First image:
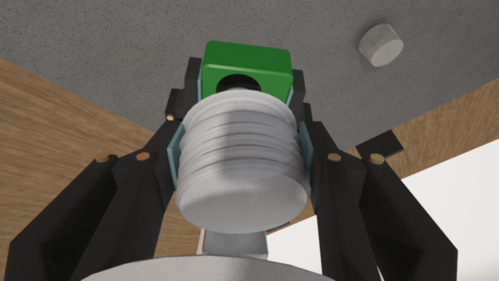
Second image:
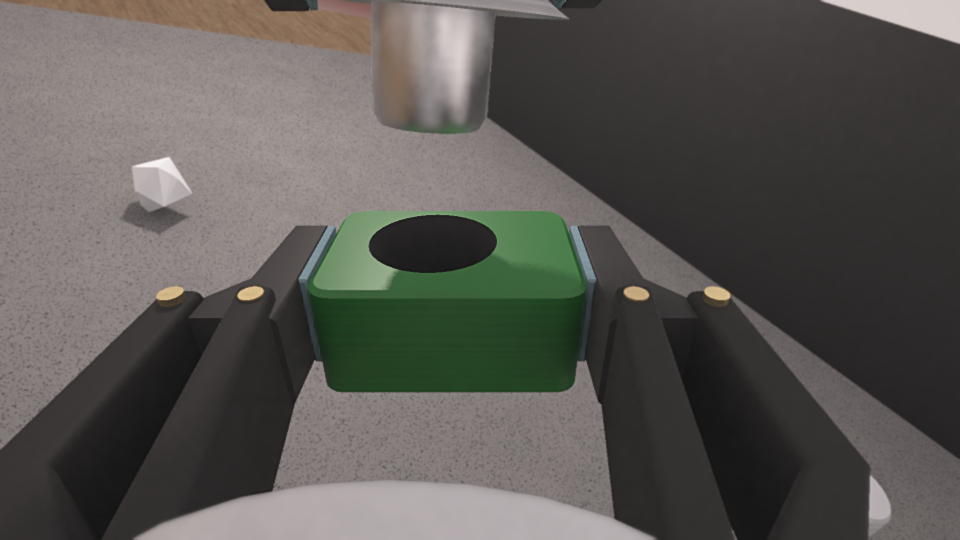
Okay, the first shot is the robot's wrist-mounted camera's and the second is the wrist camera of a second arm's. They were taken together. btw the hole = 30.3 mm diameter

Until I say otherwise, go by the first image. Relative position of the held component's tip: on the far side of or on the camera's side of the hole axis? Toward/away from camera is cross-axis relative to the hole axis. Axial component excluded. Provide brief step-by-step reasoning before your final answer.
The first image: tip at [237, 104], hole at [238, 92]
The second image: tip at [429, 123], hole at [433, 240]
Let g be the gap along the axis, d the offset away from the first image's camera, and s the offset to the right in the first image
s ≈ -0.2 mm
In the first image it looks 6.8 mm out along the axis: 0.67 g + 0.74 d = 6.8
In the second image it looks 27.5 mm out along the axis: 0.89 g - 0.45 d - 0.02 s = 27.5
Solving: g = 24.4 mm, d = -12.9 mm
=> Camera's side
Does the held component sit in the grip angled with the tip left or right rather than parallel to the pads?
Left
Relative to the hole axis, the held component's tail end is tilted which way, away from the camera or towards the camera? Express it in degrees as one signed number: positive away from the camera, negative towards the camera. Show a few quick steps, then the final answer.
If it were straight, the held component would be seen about 45° from end-on
It's seen about 40° from end-on
Its tail end leans 45 - 40 = 5° towards the camera, so its tip points away from the camera
=> -5
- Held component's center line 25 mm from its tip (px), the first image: [239, 136]
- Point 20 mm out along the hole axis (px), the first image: [237, 114]
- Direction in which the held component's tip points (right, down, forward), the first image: [-0.07, -0.74, 0.67]
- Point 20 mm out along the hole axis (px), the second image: [429, 158]
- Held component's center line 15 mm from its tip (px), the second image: [432, 54]
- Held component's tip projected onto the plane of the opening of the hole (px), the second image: [434, 218]
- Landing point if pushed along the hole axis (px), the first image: [239, 76]
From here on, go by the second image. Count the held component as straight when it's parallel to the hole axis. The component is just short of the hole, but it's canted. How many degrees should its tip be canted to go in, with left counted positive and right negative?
-5°
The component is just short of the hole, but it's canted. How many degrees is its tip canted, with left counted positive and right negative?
+5°
